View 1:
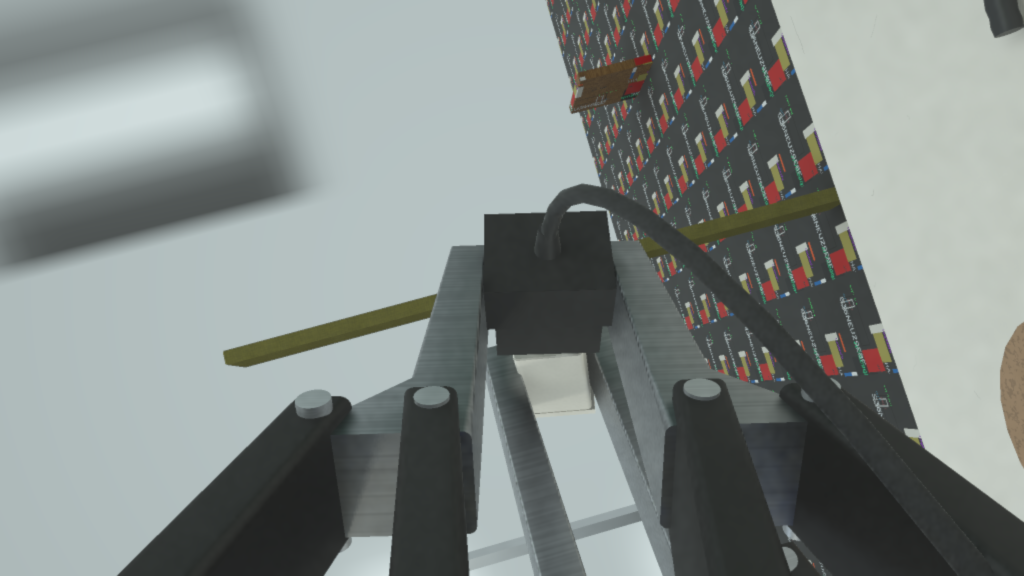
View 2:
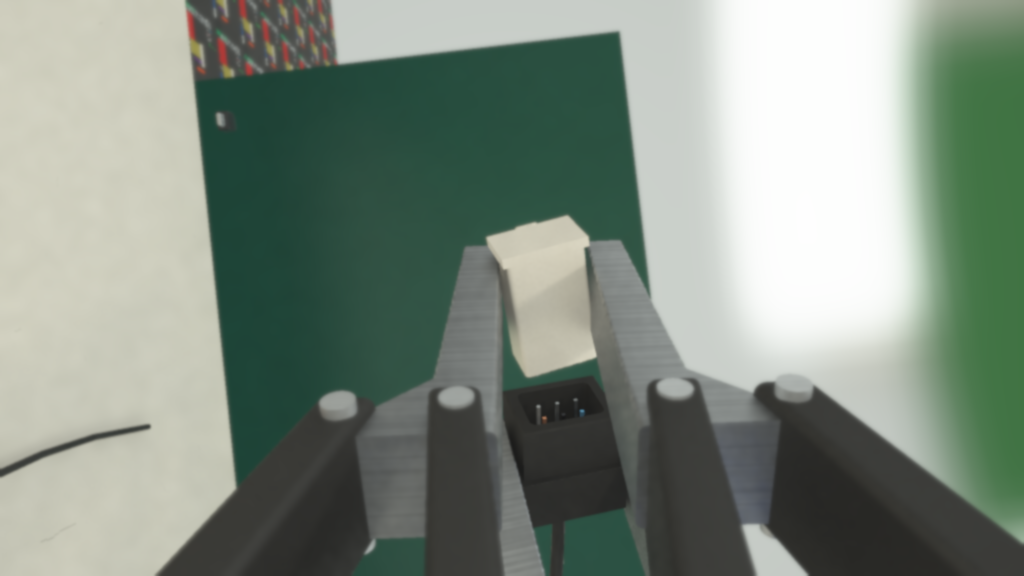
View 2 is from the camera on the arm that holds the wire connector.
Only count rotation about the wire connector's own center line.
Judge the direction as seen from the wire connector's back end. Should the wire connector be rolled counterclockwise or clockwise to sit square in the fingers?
Clockwise
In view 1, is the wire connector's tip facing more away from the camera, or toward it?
Toward
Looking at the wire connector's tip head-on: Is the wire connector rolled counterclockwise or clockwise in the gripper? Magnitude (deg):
Clockwise, 16 degrees
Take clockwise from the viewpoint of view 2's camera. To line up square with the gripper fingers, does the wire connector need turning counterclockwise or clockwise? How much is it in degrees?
Clockwise, 16 degrees
